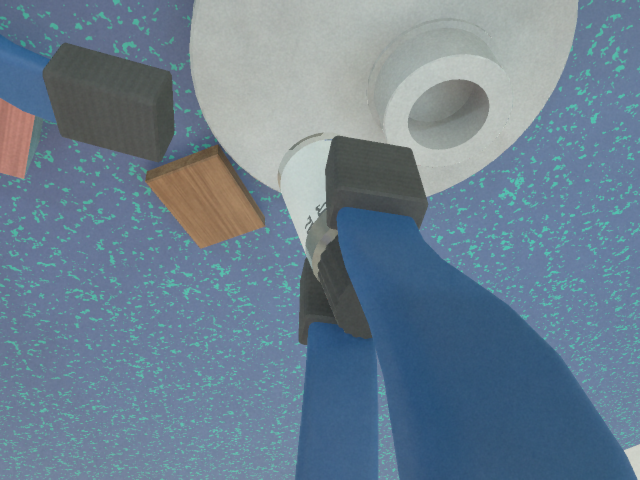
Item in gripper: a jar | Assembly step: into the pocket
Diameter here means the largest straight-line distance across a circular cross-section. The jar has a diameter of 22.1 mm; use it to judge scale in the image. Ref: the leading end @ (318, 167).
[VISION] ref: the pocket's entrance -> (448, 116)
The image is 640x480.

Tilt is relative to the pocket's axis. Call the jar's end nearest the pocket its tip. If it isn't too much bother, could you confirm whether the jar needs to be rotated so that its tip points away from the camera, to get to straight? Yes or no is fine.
No
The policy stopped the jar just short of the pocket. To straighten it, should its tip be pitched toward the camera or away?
Its tip should be pitched toward the camera.
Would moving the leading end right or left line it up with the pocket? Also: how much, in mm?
Right, 37 mm
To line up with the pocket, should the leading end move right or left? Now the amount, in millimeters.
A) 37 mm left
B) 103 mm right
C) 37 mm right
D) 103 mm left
C
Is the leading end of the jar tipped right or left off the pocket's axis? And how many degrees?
Left, 11°
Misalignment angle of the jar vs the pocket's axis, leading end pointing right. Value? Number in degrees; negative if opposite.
-11
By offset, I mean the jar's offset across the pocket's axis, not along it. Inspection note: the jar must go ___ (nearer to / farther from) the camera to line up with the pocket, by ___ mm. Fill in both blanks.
Farther from, 13 mm
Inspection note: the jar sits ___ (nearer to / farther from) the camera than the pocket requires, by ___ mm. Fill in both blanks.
Nearer to, 13 mm
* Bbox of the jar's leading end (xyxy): [283, 136, 352, 197]
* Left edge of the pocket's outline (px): (408, 130)
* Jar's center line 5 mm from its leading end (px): (323, 178)
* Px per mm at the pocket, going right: 3.7
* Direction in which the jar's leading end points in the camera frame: [-0.28, -0.62, 0.73]
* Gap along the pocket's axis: 19 mm
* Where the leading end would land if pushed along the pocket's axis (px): (311, 124)
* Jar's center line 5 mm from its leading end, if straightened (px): (320, 180)
